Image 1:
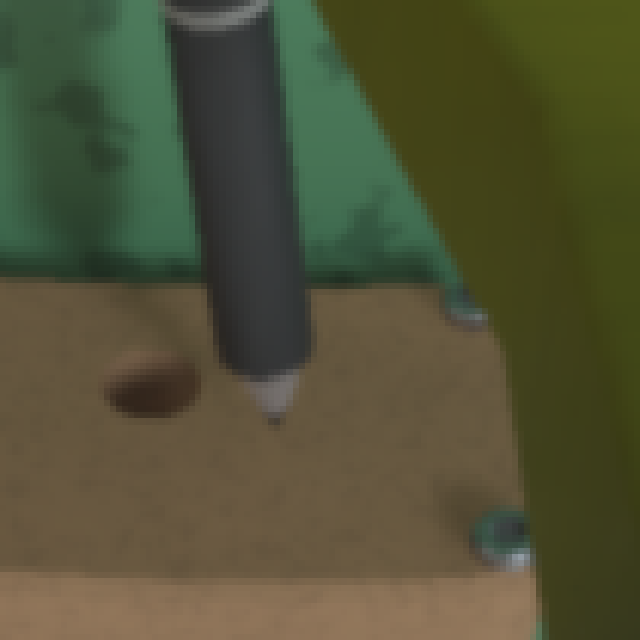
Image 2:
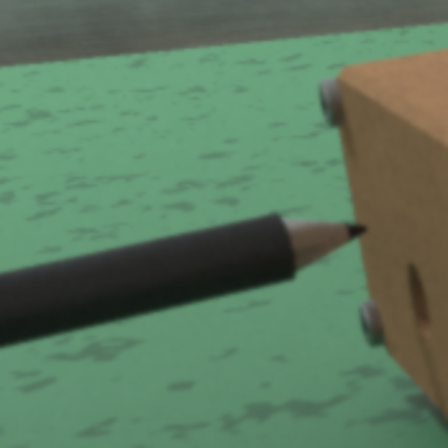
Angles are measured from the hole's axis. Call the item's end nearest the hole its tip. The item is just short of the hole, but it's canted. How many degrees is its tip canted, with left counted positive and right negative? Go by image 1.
-7°
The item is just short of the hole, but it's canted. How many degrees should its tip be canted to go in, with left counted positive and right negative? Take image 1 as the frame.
+7°
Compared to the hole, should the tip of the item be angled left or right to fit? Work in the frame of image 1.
Left.
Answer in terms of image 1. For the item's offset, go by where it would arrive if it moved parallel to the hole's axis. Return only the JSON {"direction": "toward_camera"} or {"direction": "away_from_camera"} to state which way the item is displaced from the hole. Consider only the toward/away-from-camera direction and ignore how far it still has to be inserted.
{"direction": "toward_camera"}
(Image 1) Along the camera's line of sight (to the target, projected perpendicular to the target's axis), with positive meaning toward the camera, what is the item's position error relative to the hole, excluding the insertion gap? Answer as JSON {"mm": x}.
{"mm": 8.2}
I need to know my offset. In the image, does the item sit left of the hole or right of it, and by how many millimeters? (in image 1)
Right of it, 12.6 mm
